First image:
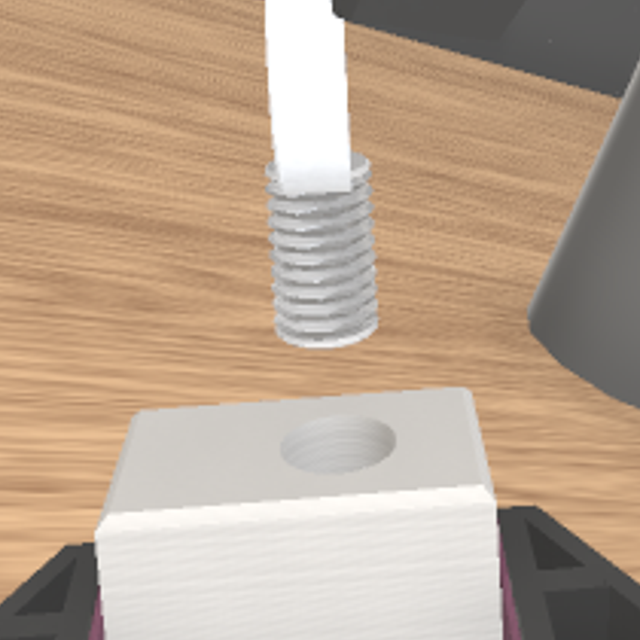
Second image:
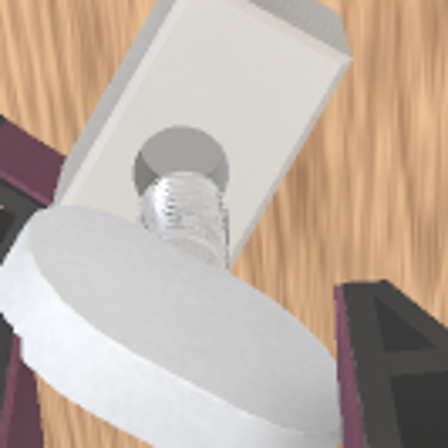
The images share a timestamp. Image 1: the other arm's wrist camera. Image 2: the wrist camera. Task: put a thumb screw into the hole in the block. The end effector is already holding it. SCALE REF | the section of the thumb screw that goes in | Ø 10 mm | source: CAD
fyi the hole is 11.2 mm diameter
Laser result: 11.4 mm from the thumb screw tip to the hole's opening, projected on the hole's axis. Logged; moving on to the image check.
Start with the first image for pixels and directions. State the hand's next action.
It's lined up and straight, so push it straight in.
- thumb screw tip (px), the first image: (327, 328)
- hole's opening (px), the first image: (338, 443)
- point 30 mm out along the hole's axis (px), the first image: (317, 137)
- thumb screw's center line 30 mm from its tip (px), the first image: (309, 13)
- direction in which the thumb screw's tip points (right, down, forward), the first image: [0.05, 0.99, 0.16]
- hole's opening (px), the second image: (181, 172)
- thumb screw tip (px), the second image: (183, 212)
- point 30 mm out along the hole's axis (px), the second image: (173, 293)
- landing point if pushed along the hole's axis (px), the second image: (185, 172)
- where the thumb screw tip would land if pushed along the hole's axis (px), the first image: (334, 441)
